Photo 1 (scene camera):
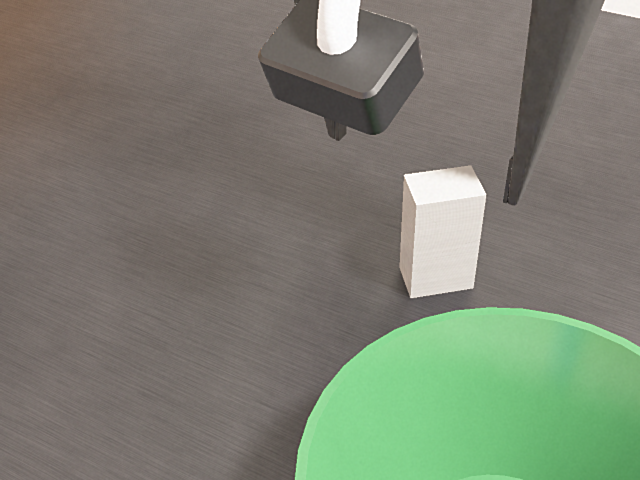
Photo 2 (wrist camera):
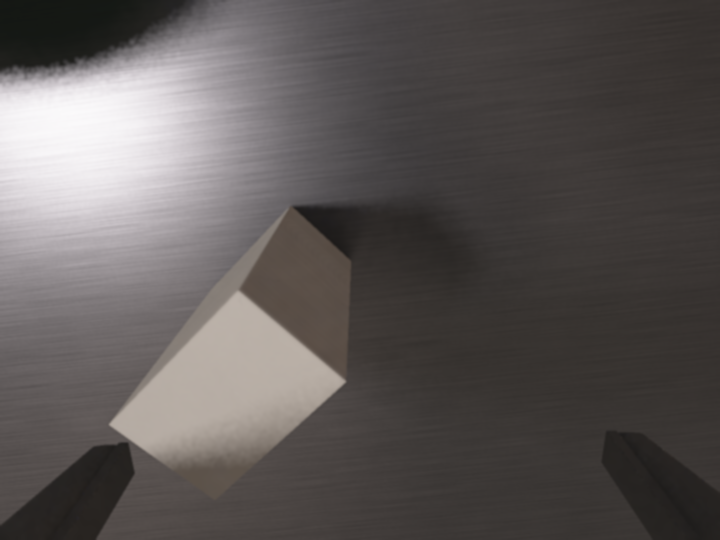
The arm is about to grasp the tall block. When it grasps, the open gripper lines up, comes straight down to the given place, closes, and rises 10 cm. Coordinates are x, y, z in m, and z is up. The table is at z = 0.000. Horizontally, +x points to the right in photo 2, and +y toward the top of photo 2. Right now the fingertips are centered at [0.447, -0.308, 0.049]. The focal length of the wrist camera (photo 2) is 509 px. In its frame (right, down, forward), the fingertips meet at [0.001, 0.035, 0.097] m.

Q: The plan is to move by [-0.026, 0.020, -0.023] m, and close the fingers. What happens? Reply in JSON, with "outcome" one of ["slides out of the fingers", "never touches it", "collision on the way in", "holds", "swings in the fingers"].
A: {"outcome": "holds"}
